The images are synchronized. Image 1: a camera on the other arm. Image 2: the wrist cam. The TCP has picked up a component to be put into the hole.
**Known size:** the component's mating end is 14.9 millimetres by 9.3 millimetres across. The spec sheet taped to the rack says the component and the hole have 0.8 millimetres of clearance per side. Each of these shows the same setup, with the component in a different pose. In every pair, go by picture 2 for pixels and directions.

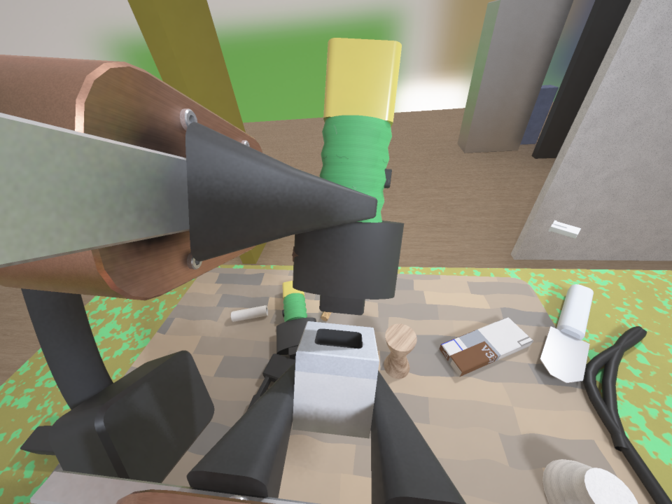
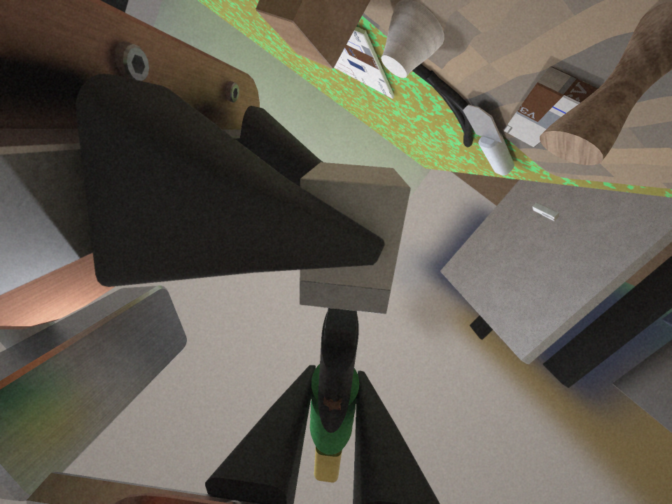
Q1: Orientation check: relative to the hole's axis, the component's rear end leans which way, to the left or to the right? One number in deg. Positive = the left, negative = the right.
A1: 0

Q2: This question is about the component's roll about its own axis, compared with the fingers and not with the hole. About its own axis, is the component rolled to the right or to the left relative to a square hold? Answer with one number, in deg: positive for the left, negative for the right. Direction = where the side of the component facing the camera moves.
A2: 0

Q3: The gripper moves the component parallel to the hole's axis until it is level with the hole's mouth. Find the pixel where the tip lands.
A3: x=345, y=281

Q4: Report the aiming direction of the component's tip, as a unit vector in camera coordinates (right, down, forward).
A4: [0.07, -0.90, -0.44]

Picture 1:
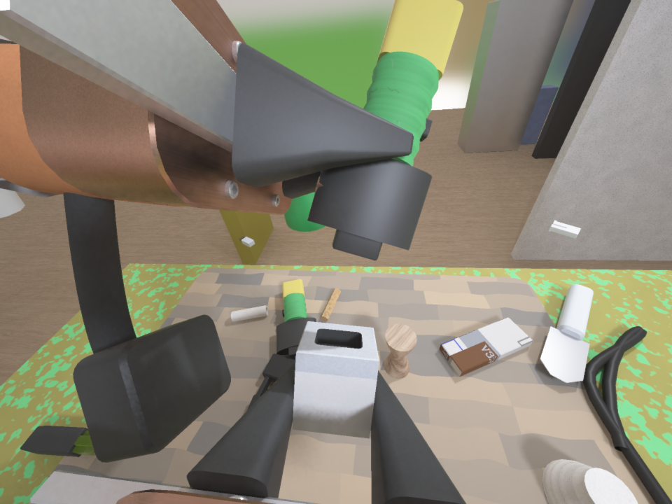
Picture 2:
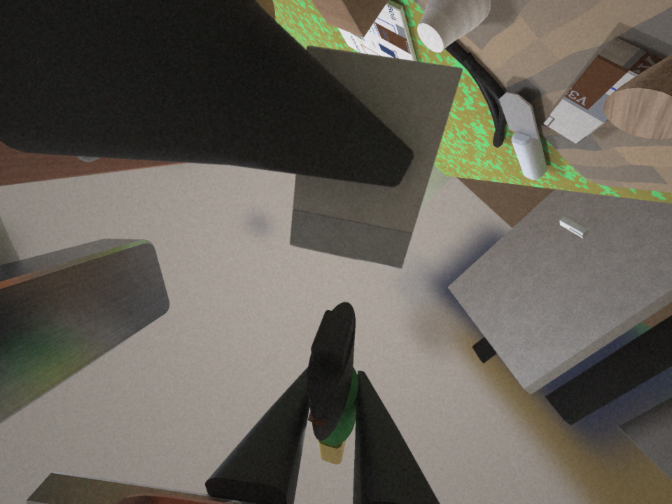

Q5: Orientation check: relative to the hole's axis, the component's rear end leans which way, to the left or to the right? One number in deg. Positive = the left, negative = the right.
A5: -8

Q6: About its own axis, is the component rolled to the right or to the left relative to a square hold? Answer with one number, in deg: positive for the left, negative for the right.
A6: 10

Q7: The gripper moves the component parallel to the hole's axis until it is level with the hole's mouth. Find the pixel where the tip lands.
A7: x=353, y=230

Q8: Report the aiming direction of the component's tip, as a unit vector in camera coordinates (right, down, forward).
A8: [-0.01, -0.81, -0.58]
